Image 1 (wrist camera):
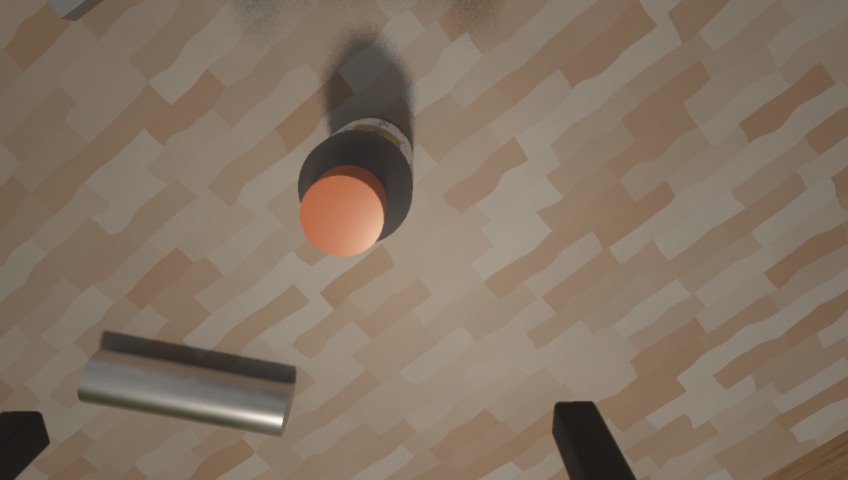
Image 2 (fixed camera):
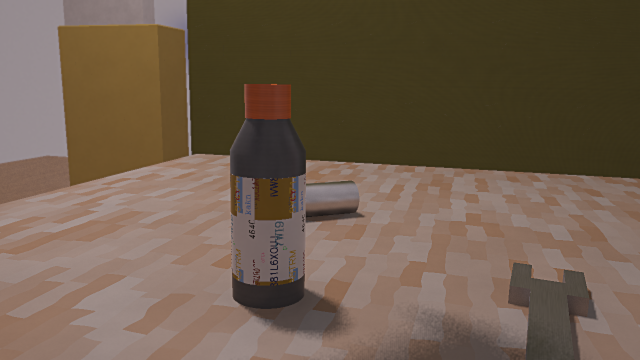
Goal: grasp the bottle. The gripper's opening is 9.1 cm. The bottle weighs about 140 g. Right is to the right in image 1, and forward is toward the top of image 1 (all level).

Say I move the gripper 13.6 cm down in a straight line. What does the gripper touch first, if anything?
Nothing
